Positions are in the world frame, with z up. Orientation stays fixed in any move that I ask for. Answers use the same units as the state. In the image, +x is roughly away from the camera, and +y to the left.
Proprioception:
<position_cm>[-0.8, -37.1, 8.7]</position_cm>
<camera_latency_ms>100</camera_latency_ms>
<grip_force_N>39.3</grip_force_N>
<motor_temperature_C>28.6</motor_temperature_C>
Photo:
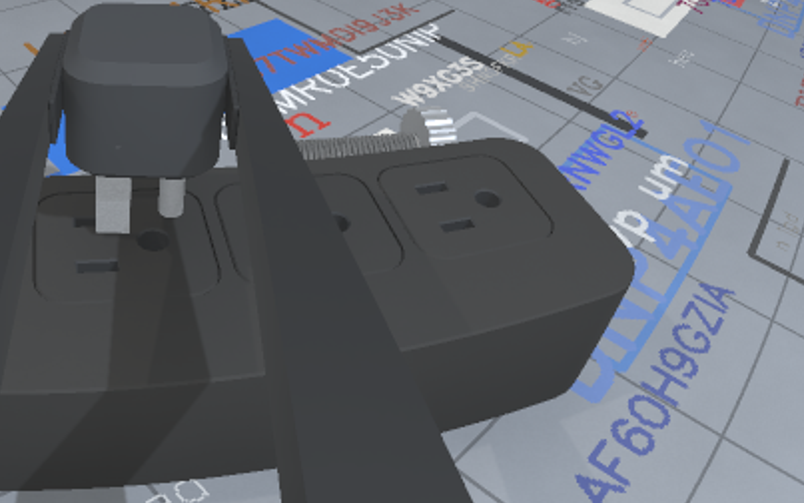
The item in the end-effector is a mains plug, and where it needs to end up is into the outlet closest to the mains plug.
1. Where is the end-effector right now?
[-0.8, -37.1, 8.7]
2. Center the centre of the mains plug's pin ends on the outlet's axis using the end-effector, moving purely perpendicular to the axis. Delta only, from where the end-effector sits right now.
[-0.7, 0.4, 0.0]
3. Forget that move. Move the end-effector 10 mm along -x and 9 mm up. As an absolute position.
[-1.8, -37.1, 9.6]
